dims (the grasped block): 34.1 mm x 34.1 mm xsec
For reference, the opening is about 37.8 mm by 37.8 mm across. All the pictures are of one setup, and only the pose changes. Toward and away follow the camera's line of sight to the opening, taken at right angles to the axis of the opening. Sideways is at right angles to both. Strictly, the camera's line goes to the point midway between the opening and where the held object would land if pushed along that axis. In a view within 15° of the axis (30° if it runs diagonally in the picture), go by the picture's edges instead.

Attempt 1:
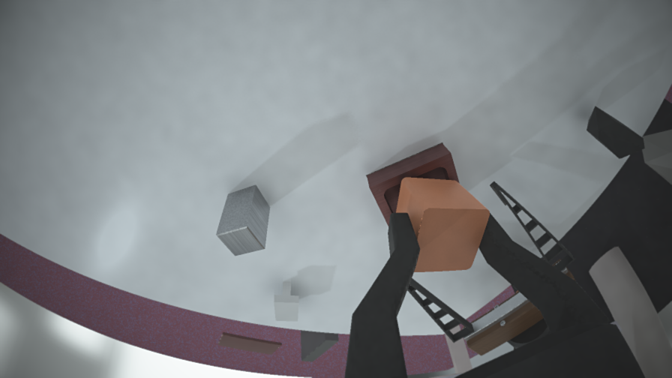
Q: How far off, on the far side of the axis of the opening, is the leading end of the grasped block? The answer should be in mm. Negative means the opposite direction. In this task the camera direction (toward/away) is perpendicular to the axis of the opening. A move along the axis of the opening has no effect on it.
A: -0.5
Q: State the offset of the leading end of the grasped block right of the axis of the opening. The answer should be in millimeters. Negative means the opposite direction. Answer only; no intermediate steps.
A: 0.5
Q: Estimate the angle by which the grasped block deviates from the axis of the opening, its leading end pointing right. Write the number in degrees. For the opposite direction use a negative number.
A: -6
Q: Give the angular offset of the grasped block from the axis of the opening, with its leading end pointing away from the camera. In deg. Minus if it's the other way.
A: 5
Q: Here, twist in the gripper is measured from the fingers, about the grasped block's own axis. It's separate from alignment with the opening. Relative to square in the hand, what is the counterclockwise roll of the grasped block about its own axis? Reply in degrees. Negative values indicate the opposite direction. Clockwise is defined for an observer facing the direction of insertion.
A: -4
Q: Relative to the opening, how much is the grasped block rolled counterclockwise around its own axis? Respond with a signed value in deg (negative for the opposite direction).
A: -31
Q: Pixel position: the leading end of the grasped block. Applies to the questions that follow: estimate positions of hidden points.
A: (425, 207)
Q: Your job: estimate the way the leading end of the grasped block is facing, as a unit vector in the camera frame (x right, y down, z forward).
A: [-0.05, -0.39, 0.92]
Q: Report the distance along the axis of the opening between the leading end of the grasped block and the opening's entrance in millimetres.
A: 4.2 mm

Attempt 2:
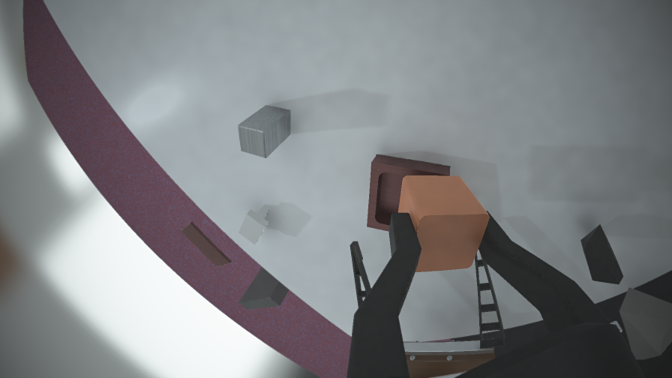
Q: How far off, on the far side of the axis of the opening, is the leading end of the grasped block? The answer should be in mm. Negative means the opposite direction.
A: -12.7
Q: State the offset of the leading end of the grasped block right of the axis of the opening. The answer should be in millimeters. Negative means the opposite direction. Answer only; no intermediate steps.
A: 13.5
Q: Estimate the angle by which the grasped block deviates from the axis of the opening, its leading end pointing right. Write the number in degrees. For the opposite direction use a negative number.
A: -21
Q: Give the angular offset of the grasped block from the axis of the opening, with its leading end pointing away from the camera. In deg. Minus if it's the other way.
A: -1
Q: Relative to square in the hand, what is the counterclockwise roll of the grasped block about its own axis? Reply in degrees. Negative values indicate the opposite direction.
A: 0
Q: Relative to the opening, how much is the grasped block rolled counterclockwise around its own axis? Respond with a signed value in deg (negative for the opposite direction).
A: 0
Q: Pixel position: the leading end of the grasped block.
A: (428, 202)
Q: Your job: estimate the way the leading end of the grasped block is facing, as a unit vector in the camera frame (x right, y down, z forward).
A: [0.00, -0.50, 0.87]
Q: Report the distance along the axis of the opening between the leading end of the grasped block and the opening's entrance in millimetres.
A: 15.0 mm

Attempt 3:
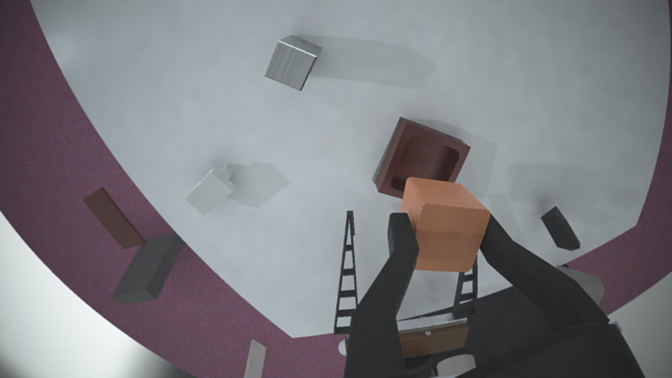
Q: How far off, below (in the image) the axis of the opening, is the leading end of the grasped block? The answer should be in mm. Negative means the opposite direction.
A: 12.5
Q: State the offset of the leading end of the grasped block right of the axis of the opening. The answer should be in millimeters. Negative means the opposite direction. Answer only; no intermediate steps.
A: -4.7
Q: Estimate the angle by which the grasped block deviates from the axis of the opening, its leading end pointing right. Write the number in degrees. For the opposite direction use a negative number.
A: 4
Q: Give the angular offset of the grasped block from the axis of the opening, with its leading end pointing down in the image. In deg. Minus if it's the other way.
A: 6
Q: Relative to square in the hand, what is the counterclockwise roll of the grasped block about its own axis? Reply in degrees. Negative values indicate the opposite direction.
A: -6
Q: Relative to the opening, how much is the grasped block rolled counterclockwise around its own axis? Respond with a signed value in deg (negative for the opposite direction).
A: 11
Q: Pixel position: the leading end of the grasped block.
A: (430, 208)
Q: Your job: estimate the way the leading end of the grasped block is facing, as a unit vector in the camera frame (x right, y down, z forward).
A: [0.05, -0.35, 0.94]
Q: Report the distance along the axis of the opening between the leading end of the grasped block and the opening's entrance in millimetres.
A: 28.1 mm

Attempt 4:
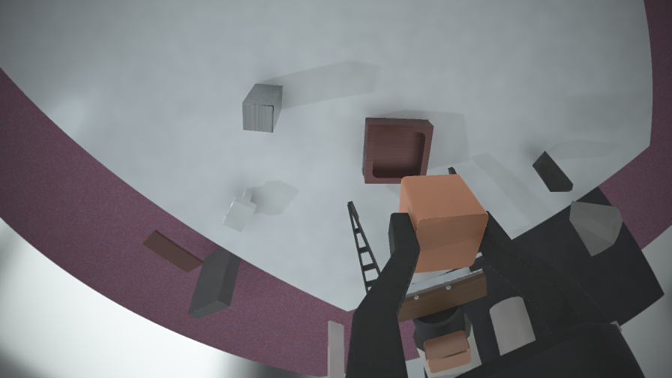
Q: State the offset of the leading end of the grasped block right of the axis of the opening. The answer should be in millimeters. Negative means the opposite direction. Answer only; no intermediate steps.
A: 4.9
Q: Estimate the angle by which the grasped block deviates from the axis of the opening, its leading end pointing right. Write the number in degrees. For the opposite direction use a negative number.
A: 0
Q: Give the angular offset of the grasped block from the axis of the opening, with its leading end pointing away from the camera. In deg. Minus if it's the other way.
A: 0
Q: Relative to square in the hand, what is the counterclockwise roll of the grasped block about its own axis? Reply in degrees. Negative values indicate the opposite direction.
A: 3
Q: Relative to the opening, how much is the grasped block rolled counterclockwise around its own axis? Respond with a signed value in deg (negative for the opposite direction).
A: 3
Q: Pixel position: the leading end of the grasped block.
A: (429, 201)
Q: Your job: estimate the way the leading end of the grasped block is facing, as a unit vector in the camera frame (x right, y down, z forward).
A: [0.00, -0.52, 0.85]
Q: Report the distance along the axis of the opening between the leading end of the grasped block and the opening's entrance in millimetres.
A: 61.0 mm

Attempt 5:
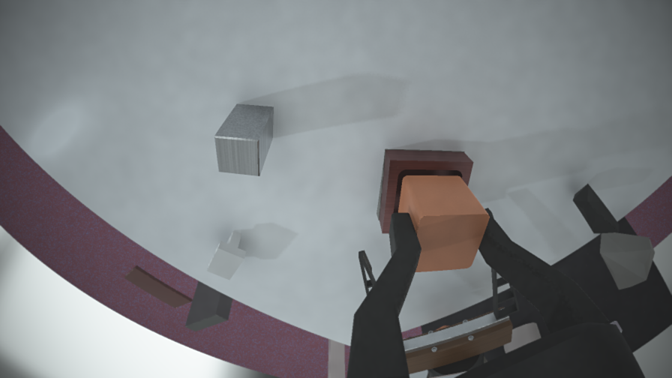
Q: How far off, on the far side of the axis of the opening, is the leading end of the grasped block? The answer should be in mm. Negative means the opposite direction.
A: 0.0
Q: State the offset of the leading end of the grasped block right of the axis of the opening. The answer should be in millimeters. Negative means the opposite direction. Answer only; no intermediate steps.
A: 0.0
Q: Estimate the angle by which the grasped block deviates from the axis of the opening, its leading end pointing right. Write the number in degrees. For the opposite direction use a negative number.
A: 0
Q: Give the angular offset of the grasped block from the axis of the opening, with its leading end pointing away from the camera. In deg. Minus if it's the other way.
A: 0
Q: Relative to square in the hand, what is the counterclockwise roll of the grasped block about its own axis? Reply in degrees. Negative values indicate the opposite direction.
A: 0
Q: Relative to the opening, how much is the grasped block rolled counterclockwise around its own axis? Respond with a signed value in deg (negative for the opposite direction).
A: 0
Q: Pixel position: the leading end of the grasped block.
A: (428, 202)
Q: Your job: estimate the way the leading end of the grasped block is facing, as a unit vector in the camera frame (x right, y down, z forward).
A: [0.00, -0.50, 0.87]
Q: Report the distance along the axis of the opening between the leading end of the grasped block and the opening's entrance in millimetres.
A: 3.2 mm

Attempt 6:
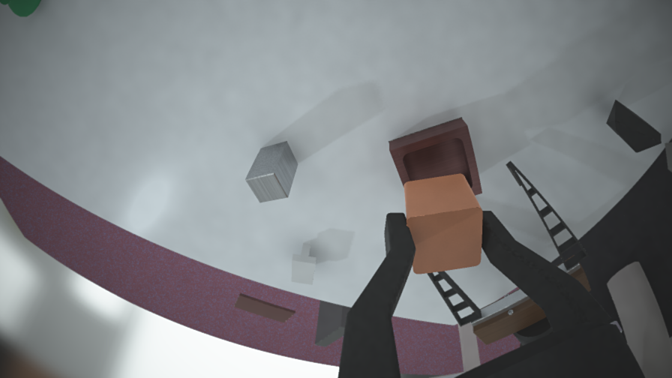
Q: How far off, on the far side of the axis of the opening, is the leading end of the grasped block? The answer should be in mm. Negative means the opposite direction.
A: 7.9
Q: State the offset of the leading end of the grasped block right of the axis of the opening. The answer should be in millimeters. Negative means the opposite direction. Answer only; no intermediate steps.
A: -6.7
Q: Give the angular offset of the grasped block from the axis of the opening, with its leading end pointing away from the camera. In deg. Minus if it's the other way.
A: 5
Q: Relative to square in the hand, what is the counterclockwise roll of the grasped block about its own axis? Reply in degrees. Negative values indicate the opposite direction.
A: 15
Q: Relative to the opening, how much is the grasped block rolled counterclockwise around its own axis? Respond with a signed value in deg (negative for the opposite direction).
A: -10
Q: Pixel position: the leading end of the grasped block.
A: (436, 204)
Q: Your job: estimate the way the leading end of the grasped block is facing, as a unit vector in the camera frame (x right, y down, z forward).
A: [0.18, -0.44, 0.88]
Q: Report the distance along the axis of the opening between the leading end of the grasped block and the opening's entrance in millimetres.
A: 19.9 mm

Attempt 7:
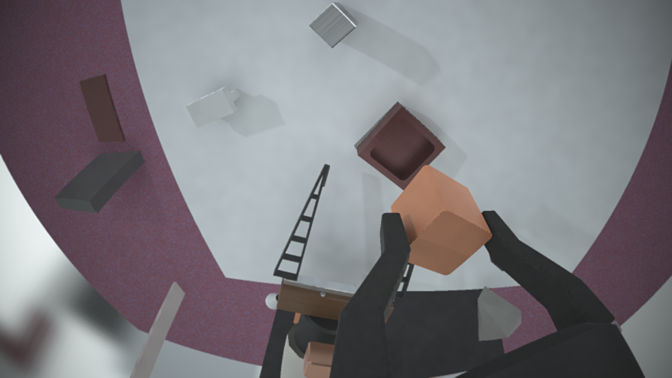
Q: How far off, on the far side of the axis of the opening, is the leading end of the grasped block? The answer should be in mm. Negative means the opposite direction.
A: 3.8
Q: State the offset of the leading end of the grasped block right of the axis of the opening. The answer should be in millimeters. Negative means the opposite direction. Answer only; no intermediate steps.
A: 0.4
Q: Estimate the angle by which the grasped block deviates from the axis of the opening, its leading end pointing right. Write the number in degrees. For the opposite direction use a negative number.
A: 5
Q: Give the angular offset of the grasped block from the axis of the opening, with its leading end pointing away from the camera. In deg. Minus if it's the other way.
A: -4
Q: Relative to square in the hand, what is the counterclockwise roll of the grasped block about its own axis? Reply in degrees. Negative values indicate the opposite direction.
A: -28
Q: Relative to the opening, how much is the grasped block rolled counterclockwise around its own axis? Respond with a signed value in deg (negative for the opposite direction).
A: 10
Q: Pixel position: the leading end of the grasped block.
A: (430, 199)
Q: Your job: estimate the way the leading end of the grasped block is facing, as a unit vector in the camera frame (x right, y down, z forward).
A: [0.04, -0.59, 0.81]
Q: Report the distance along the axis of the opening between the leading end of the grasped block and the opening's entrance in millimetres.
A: 62.7 mm

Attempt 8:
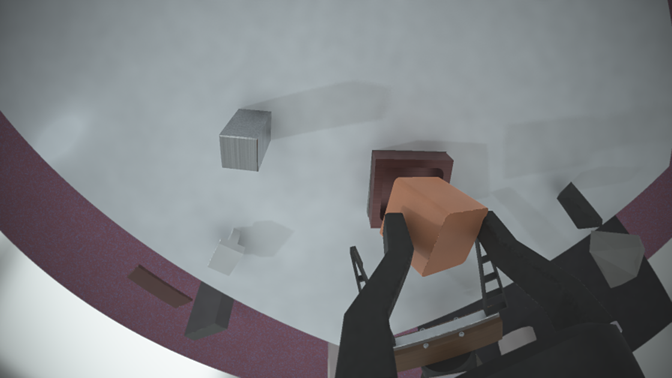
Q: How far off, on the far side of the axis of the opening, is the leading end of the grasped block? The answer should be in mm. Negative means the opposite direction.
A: -6.9
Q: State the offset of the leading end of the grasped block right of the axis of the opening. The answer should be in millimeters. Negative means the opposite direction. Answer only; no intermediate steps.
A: -2.7
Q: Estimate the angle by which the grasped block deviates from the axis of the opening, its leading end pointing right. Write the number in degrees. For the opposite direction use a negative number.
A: -22
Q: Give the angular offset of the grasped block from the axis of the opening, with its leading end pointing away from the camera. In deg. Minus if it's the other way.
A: -14
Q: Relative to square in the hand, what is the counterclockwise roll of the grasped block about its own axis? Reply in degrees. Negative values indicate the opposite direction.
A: -12
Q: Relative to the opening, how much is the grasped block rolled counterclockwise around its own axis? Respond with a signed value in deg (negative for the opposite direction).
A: -11
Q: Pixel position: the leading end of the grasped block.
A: (410, 205)
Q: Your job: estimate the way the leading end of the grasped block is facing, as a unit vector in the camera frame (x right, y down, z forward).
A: [-0.43, -0.44, 0.79]
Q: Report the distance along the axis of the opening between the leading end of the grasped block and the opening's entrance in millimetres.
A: 19.6 mm
